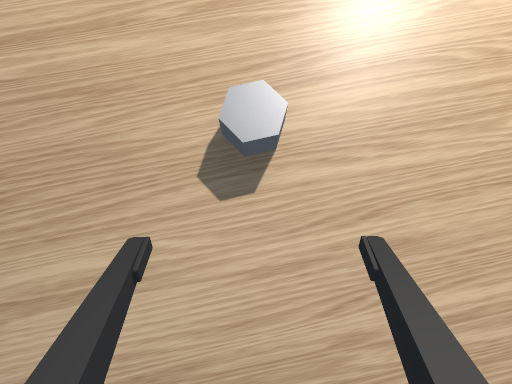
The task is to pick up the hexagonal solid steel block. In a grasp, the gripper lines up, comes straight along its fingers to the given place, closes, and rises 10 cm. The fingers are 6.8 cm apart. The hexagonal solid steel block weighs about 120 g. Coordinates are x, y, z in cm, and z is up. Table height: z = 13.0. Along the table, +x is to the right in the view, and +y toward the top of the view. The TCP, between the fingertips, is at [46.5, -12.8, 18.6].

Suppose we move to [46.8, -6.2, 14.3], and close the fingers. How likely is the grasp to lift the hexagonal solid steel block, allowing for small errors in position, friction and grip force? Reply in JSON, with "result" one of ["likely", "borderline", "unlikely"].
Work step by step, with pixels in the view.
Open fingertips: [195, 118] and [328, 117]
Their height above the table: 1.3 cm
Way in: clear.
The fingers overlap it by 1.3 cm from their tips.
Width at the pads: 3.2 cm
Once gripped, the pads press on it about 5° from head-on.
Weight: about 120 g
Center of mass: [253, 119]
The pads can hold that.
Answer: {"result": "likely"}
